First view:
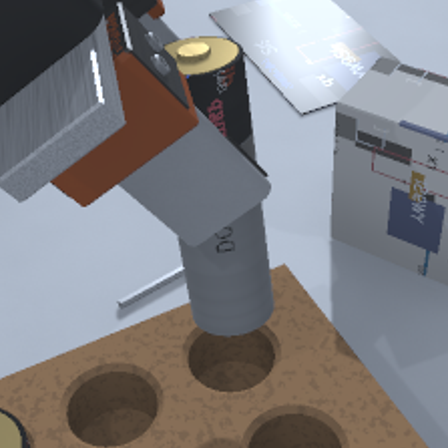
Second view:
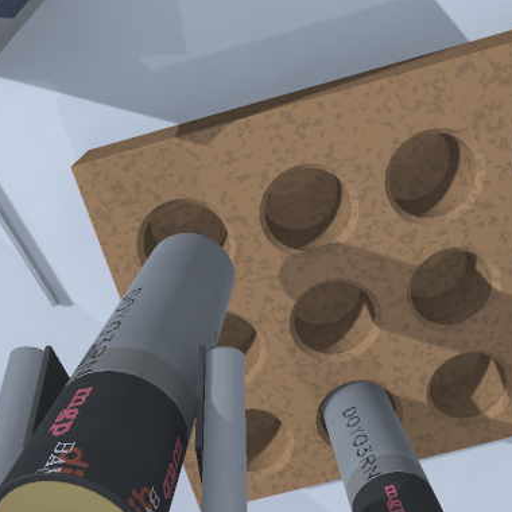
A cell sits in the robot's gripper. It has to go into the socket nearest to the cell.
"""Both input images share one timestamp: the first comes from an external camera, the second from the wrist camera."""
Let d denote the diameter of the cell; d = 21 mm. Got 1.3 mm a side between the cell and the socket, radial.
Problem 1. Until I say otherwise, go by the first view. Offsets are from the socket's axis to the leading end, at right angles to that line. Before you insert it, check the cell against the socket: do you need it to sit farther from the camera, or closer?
Farther
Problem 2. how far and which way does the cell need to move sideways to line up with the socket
1.3 mm left
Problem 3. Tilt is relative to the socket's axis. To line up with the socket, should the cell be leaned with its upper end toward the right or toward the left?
Its upper end should be leaned toward the right.
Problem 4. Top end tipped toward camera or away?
away
